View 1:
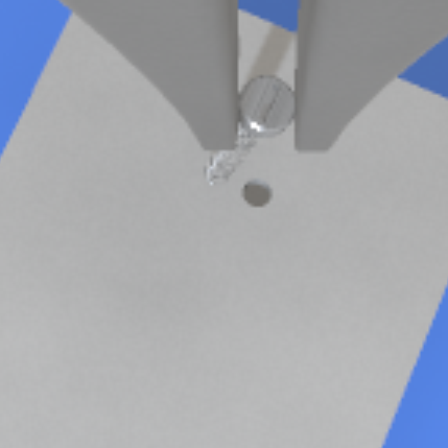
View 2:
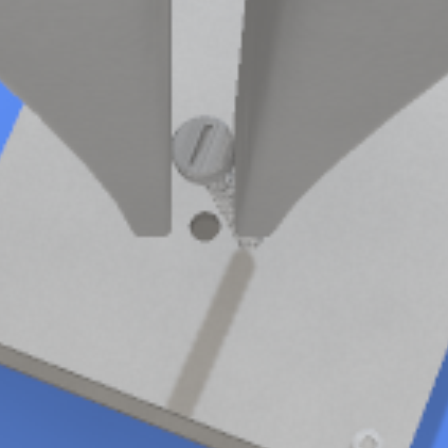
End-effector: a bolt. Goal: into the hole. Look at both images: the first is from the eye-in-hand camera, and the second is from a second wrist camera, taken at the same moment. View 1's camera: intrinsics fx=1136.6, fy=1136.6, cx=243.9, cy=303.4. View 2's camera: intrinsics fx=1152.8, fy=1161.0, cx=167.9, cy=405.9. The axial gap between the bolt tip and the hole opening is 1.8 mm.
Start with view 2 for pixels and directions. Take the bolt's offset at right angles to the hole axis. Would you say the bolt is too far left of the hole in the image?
No
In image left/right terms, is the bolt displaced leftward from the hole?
No
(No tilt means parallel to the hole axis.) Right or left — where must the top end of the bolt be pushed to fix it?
It must be pushed to the right.
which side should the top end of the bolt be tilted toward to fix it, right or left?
right
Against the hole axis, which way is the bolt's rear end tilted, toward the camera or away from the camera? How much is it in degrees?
away, 1°
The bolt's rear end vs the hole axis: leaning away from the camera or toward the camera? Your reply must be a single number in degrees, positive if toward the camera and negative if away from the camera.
-1
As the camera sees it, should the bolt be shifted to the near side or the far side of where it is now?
the far side
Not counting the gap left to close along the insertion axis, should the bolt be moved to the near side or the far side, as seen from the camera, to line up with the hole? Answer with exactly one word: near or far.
far
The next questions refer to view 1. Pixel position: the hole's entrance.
x=257, y=192
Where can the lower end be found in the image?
x=216, y=172
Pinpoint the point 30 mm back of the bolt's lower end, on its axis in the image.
x=263, y=109
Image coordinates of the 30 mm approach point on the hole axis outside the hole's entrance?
x=274, y=129
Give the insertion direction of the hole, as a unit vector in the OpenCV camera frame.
[-0.07, 0.18, 0.98]
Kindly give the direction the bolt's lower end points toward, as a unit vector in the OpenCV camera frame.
[-0.23, 0.16, 0.96]
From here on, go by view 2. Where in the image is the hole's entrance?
x=205, y=226
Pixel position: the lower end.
x=250, y=237
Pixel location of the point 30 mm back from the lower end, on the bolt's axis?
x=205, y=154
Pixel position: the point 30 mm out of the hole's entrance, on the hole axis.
x=193, y=142
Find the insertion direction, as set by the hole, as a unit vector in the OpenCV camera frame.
[0.08, 0.18, 0.98]
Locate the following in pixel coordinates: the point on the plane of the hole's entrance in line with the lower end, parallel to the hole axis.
x=250, y=241
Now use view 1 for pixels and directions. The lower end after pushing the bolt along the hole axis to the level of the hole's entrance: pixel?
x=215, y=176
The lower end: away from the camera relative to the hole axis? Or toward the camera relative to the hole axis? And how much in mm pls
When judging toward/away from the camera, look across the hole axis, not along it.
away, 1.3 mm
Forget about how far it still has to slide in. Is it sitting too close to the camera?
No
